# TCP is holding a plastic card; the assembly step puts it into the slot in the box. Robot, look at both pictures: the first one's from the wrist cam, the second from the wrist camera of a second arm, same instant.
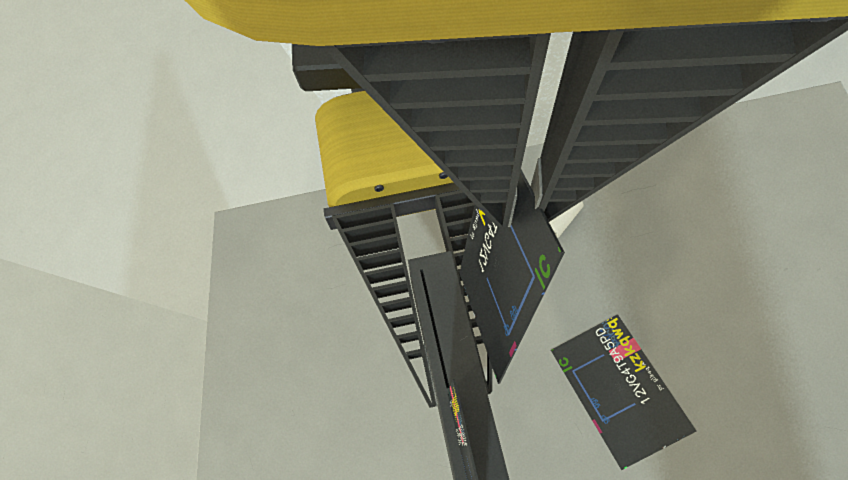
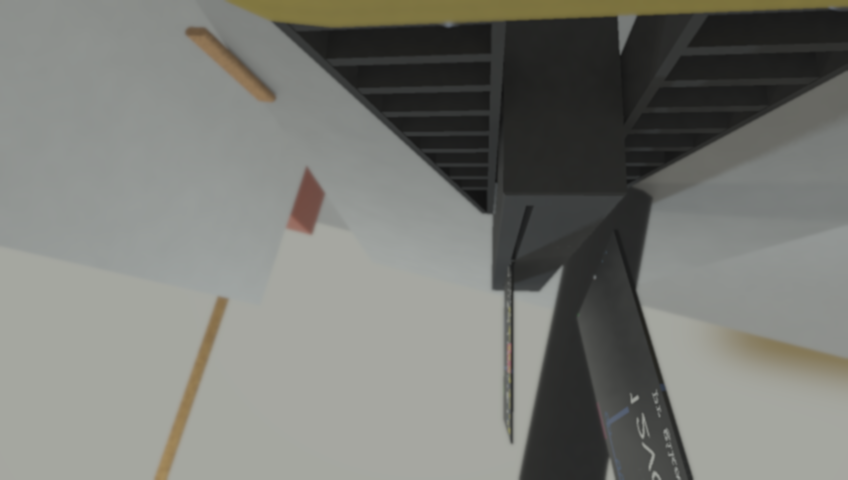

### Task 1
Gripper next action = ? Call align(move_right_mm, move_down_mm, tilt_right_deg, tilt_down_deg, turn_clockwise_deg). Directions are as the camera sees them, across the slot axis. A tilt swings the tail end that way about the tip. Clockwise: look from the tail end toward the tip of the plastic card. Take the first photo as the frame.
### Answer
align(-18.8, -1.4, -5, 16, 1)
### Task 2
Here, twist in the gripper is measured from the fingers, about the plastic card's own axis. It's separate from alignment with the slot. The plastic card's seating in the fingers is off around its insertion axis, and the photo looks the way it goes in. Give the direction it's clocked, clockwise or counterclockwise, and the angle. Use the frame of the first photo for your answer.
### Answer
counterclockwise, 17°
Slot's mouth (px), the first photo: (434, 325)
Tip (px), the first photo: (478, 324)
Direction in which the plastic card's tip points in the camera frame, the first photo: [-0.07, 0.62, 0.78]
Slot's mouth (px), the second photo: (519, 238)
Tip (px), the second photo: (593, 281)
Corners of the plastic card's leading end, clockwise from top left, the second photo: (611, 232), (616, 232), (580, 315), (577, 315)
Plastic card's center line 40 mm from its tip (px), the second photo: (639, 460)
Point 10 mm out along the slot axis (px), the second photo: (519, 279)
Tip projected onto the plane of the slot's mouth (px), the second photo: (591, 245)
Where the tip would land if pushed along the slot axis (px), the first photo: (476, 328)
